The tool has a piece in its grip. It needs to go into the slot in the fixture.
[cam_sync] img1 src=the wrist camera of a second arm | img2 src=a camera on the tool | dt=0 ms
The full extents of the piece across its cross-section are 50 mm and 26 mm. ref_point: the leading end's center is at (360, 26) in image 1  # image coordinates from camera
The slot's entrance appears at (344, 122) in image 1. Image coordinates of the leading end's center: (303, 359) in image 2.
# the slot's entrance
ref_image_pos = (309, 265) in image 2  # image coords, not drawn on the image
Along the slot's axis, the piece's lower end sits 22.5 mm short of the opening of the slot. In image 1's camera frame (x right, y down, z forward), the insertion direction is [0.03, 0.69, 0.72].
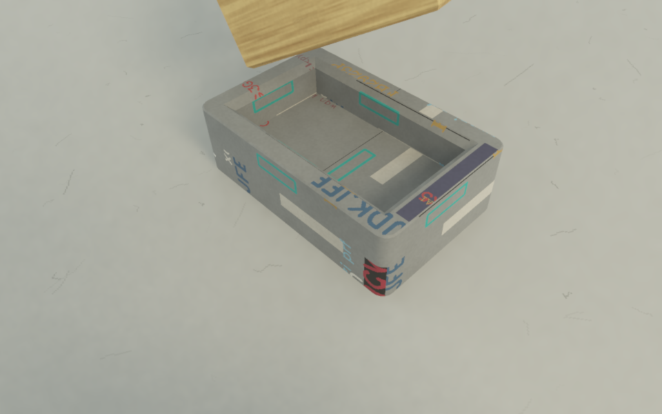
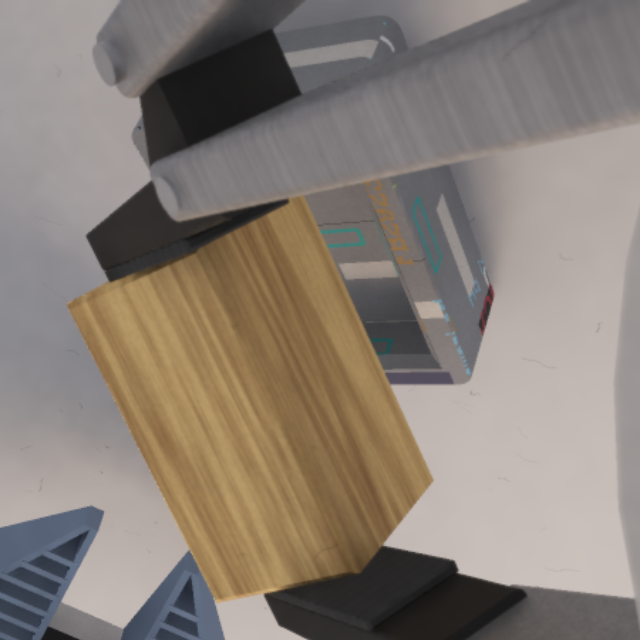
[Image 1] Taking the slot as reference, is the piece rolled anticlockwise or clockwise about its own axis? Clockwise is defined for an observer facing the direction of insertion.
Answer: anticlockwise

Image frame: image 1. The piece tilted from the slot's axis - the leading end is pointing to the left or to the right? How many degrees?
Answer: 20 deg right

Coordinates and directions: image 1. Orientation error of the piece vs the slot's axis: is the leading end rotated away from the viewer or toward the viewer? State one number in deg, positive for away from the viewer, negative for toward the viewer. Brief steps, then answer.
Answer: If it were straight, the piece would be seen about 63° from end-on
It's seen about 84° from end-on
Its back end leans 84 - 63 = 21° away from the viewer, so its leading end points toward the viewer
=> -21

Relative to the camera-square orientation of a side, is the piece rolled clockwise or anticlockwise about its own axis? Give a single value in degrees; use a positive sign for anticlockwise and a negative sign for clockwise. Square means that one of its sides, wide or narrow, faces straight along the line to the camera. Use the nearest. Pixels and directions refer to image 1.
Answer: -33

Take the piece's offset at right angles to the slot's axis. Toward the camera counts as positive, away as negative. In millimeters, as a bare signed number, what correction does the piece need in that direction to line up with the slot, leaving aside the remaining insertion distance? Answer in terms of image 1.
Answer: 5.4

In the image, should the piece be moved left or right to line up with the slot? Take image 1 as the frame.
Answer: Left
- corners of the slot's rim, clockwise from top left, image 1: (234, 104), (314, 61), (466, 143), (384, 206)
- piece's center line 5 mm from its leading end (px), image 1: (352, 3)
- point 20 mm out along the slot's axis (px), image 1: (343, 49)
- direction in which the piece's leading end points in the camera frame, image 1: [0.37, 0.85, 0.38]
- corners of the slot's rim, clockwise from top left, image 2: (177, 158), (333, 139), (428, 362), (291, 363)
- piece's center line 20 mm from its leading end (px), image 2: (244, 407)
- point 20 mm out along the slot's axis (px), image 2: (274, 352)
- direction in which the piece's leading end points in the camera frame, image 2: [0.48, -0.39, 0.78]
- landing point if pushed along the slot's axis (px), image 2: (341, 259)
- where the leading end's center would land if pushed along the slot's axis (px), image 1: (359, 109)

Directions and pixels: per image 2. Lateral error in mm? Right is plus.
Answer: 4.8 mm

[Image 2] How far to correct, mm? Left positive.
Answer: 4.8 mm
